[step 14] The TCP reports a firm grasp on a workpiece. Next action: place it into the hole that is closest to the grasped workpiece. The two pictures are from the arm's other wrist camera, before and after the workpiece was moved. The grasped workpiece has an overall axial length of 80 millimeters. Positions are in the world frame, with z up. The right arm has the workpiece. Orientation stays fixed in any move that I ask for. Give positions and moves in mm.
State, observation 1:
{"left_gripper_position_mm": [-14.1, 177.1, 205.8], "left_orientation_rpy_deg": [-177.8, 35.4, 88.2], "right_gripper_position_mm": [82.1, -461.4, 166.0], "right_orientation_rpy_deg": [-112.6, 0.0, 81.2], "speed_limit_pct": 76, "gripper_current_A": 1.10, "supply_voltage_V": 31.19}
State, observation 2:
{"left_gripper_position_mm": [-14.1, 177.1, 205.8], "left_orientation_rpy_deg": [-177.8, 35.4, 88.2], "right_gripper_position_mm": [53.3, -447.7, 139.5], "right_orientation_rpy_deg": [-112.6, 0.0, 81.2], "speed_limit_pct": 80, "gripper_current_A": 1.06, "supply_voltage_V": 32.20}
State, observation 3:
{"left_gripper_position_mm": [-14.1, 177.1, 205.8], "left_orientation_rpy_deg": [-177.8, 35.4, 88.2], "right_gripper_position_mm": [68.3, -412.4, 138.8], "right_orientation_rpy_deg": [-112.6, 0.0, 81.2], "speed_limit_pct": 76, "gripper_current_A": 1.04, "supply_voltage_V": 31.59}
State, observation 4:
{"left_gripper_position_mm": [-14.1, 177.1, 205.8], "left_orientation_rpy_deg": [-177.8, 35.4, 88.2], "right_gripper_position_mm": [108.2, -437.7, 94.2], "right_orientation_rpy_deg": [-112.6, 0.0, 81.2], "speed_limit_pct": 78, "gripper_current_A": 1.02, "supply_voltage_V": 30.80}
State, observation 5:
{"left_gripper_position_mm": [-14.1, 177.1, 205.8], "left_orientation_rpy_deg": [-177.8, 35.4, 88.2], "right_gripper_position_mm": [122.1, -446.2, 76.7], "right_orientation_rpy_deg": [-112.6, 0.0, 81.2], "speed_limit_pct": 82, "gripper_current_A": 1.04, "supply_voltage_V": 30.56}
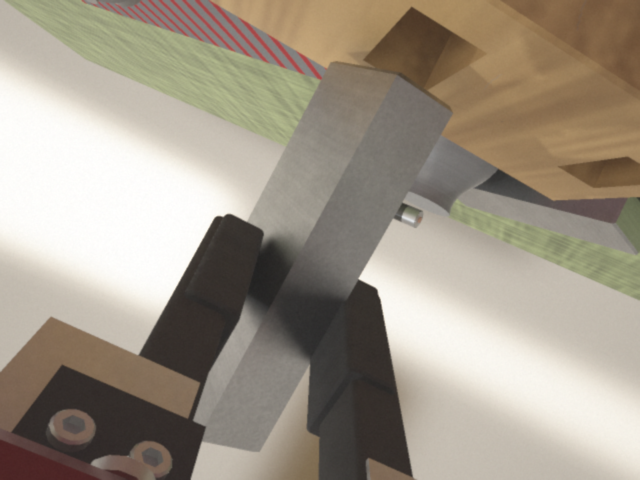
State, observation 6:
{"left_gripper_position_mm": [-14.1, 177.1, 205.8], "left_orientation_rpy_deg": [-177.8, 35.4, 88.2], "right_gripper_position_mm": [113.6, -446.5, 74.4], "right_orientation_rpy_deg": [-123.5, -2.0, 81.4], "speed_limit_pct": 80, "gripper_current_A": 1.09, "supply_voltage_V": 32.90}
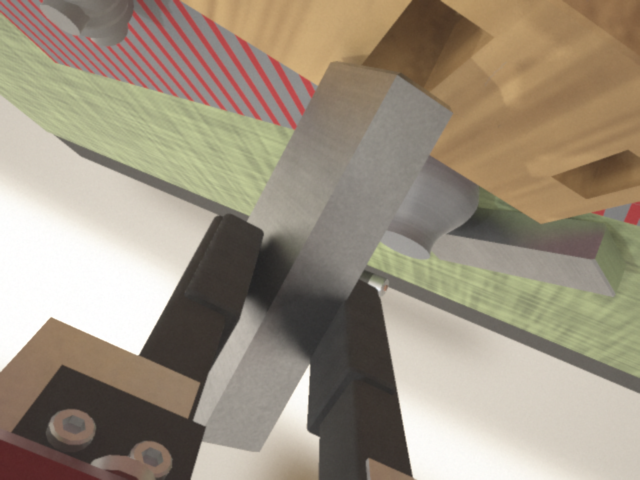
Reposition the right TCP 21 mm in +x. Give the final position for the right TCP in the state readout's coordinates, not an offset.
[134.6, -446.5, 74.4]

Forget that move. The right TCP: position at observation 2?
[53.3, -447.7, 139.5]
